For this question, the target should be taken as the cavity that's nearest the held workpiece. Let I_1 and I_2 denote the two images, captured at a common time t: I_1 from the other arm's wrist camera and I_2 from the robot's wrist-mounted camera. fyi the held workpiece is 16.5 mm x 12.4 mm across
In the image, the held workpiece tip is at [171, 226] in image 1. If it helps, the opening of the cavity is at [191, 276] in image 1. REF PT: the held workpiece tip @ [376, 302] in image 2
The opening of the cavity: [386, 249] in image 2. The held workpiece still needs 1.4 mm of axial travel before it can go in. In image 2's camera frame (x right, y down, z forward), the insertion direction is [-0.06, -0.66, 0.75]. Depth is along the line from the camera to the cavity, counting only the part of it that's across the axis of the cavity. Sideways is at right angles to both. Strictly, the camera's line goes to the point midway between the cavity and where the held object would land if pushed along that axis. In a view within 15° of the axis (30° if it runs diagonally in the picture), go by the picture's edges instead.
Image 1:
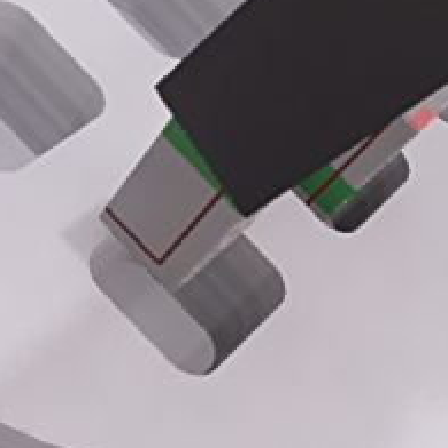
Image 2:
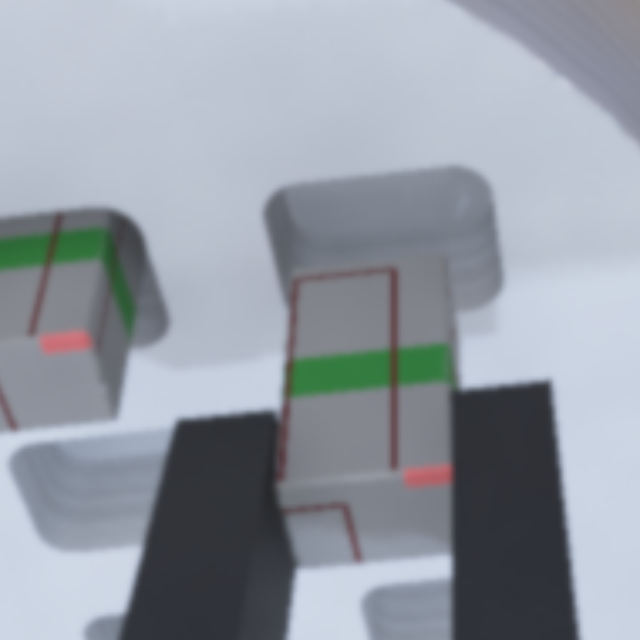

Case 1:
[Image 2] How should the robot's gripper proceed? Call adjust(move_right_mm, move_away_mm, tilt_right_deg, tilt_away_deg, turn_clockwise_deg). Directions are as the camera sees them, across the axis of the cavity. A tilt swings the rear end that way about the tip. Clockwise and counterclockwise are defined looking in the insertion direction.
adjust(1.1, -6.2, 1, 0, 0)
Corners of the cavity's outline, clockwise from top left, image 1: [74, 263], [187, 175], [297, 289], [195, 389]
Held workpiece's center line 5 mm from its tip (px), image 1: [193, 199]
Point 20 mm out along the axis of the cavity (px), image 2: [387, 380]
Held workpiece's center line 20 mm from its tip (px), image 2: [374, 437]
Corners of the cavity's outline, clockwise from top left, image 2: [255, 187], [489, 160], [507, 306], [291, 331]
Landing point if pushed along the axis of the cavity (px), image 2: [376, 294]
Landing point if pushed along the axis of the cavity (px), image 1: [165, 233]

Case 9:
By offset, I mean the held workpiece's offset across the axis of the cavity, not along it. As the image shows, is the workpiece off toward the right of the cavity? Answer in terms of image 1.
No

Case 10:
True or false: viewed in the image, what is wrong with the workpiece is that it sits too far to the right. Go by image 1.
False

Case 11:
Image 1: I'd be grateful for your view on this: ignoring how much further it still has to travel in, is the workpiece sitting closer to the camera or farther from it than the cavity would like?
farther

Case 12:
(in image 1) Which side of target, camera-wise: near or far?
Far.

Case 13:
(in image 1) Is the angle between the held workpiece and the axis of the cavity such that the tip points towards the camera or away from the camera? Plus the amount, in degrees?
0.7° towards
